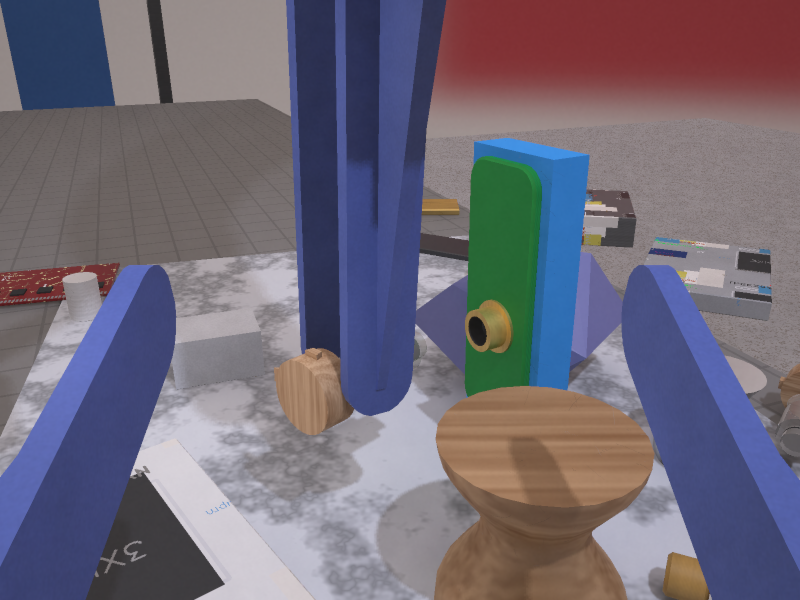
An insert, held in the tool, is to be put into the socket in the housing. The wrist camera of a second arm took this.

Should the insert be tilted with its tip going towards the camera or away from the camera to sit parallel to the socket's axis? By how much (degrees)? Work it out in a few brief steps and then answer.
If it were straight, the insert would be seen about 61° from end-on
It's seen about 46° from end-on
Its back end leans 61 - 46 = 15° towards the camera, so its tip points away from the camera
=> towards, 15°

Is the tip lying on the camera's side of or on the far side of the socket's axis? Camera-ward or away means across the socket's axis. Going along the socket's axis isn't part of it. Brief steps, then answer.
Tip at (416, 344), socket at (477, 331)
Gap along the axis ≈ 17.5 mm
Pushed straight in, it lands at (460, 332)
Its miss has a component of 16.9 px away from the camera
Scale that way ≈ 1.64 px/mm
Offset = 16.9 / 1.64 = 10.3 mm
=> far side

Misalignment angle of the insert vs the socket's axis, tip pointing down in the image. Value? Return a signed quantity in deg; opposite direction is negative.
-7

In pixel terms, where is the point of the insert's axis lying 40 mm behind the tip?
(326, 386)

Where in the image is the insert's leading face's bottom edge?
(421, 356)

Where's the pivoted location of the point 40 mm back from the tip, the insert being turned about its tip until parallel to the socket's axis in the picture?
(305, 374)

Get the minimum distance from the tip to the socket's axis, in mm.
10.4 mm
